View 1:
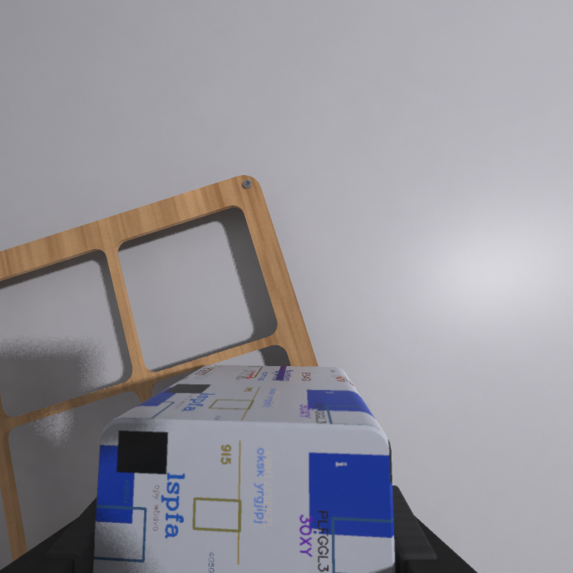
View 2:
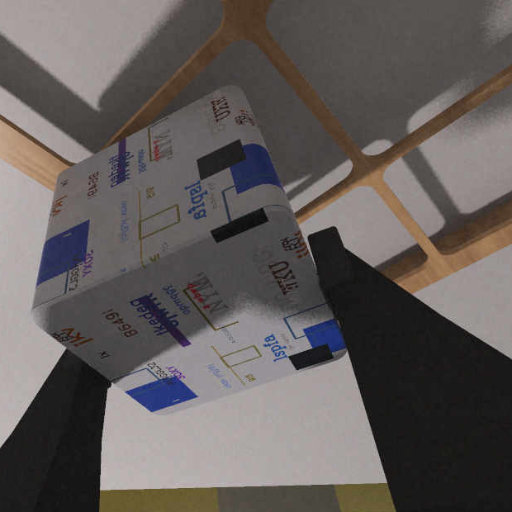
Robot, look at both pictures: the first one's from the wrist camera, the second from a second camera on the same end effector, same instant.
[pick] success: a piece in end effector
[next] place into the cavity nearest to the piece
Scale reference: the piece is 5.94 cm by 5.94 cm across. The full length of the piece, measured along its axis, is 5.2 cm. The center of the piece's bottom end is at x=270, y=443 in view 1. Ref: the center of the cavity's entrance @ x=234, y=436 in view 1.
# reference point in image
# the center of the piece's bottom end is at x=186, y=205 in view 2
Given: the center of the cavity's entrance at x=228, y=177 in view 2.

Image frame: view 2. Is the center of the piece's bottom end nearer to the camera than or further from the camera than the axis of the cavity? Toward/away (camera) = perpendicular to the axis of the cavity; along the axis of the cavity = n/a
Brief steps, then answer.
View 2: leading end at x=186, y=205, cavity at x=228, y=177
View 1: leading end at x=270, y=443, cavity at x=234, y=436
Let g be the gap along the axis, d the offset away from view 2's camera, and s the offset to the right in view 2
s ≈ -14.8 mm
In view 2 it looks 5.3 mm out along the axis: 0.6 g + 0.79 d + 0.07 s = 5.3
In view 1 it looks -3.9 mm out along the axis: 0.44 g - 0.88 d + 0.16 s = -3.9
Solving: g = 5.0 mm, d = 4.2 mm
So: Further
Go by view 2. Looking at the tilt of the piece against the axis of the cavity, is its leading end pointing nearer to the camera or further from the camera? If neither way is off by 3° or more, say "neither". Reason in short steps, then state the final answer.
If it were straight, the piece would be seen about 40° from end-on
It's seen about 38° from end-on
Its tail end leans 40 - 38 = 2° nearer to the camera, so its leading end points further from the camera
So: neither
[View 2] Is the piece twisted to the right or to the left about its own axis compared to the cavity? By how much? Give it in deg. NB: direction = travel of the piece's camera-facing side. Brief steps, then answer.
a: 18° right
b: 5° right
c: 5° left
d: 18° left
Across its leading end, its midline runs from x=109, y=241 to x=272, y=166
Matched to the cavity, that would run from x=127, y=255 to x=258, y=145
So it's rolled about 18° to the right
So: a
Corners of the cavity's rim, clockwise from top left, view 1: x=146, y=385, x=283, y=341, x=329, y=491, x=182, y=537
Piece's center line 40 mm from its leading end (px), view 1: x=250, y=531
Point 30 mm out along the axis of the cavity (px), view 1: x=211, y=483
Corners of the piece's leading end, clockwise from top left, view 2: x=53, y=177, x=236, y=81, x=298, y=230, x=152, y=290
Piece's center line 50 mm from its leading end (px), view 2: x=204, y=332
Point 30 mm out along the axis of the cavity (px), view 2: x=244, y=243
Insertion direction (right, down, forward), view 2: [-0.08, -0.75, 0.65]
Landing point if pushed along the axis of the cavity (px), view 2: x=185, y=196
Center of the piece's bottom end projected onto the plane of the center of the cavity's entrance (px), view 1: x=272, y=437
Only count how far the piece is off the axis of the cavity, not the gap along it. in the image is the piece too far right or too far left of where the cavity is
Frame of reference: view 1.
too far right
